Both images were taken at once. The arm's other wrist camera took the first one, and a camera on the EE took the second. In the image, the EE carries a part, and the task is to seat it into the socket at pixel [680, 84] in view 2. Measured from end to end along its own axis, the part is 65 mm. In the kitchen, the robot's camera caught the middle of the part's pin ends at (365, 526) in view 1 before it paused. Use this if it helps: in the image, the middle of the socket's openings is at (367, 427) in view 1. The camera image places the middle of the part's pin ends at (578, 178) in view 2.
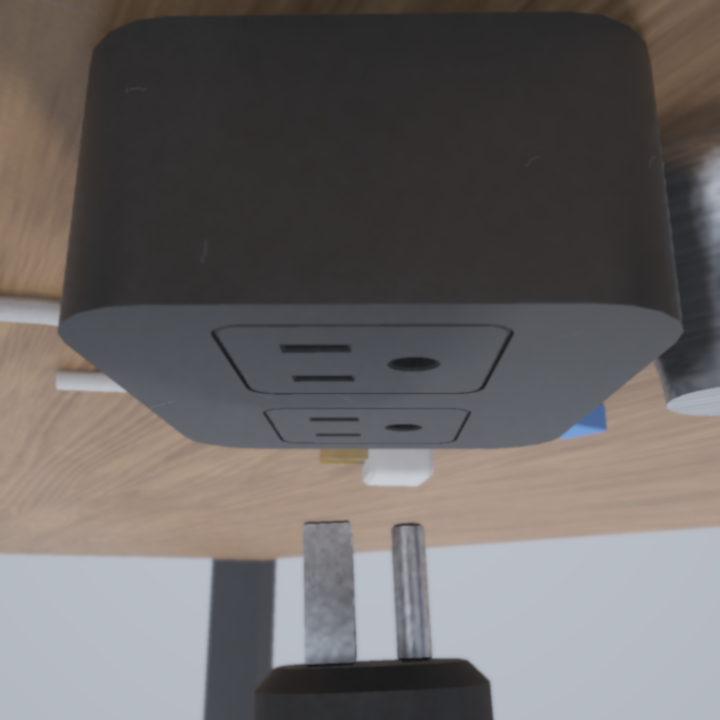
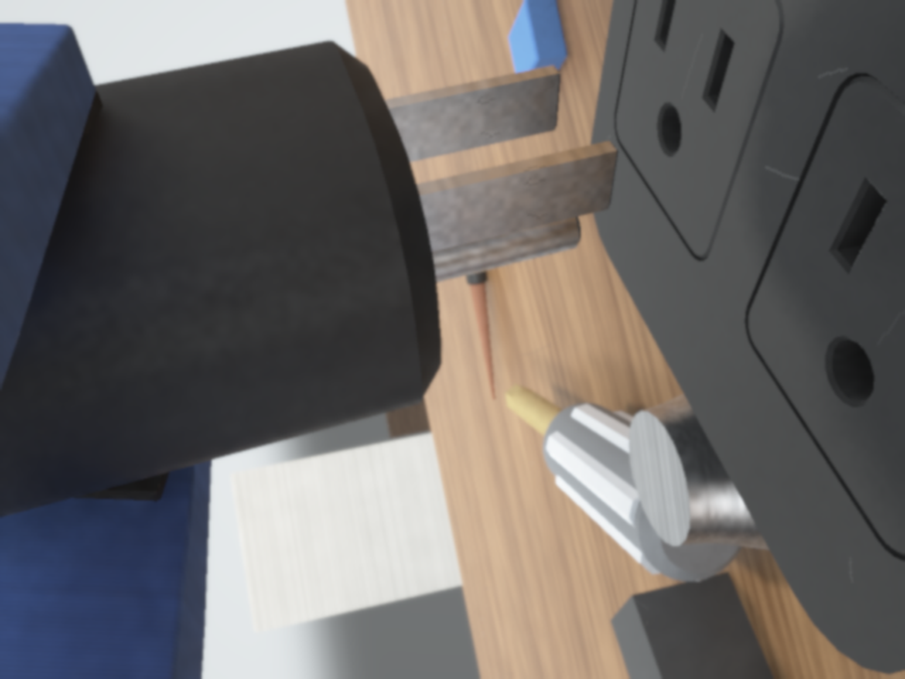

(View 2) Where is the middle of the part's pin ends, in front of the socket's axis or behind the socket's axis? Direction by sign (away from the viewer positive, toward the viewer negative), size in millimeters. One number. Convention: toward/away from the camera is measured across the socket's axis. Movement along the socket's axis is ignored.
-11.1
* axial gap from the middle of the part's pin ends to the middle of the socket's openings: 16.9 mm
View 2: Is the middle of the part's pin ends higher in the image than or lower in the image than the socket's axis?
lower
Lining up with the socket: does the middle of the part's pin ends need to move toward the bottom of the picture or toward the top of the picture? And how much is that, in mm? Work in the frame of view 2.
8.0 mm up
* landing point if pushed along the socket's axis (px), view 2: (737, 154)
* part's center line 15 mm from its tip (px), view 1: (370, 639)
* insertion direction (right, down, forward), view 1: [0.00, -0.96, 0.28]
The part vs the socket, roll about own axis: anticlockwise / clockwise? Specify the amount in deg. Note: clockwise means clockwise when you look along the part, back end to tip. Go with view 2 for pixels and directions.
0°
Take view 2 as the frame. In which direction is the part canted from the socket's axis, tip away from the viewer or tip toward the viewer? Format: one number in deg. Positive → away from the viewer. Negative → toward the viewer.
1
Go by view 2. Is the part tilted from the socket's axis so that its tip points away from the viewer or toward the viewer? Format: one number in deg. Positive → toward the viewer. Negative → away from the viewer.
-1
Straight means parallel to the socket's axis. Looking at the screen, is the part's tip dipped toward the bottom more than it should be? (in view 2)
No
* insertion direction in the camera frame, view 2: [0.97, -0.18, 0.16]
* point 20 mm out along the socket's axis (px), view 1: (367, 553)
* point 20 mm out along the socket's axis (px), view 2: (508, 107)
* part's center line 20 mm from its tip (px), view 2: (379, 225)
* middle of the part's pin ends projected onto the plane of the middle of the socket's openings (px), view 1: (365, 409)
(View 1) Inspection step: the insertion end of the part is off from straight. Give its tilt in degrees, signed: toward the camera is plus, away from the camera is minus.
-3°
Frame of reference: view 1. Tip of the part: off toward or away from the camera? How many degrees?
Away, 3°
